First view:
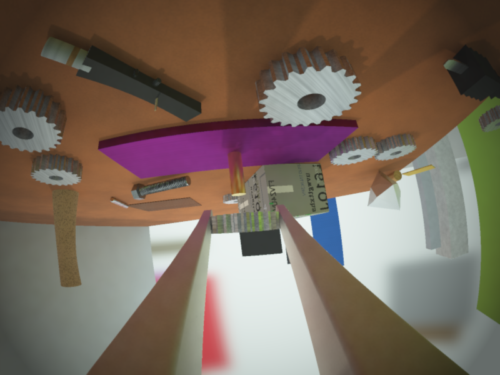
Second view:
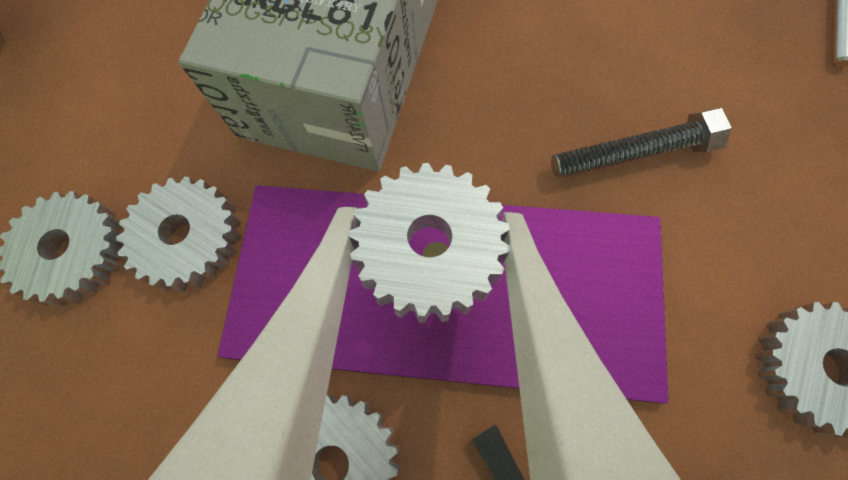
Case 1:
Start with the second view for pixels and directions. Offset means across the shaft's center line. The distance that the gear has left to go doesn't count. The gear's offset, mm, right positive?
-1.8 mm
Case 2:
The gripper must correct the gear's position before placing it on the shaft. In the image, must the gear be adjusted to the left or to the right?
To the right
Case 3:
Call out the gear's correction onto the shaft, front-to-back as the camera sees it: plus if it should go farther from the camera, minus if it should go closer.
+1.0 mm
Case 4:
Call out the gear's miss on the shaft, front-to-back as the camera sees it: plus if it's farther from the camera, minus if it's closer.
-1.0 mm
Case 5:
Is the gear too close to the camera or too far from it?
Too close
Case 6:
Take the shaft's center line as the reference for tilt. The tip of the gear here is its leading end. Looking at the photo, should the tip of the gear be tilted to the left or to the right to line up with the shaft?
To the right.
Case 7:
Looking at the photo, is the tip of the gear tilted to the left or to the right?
To the left.
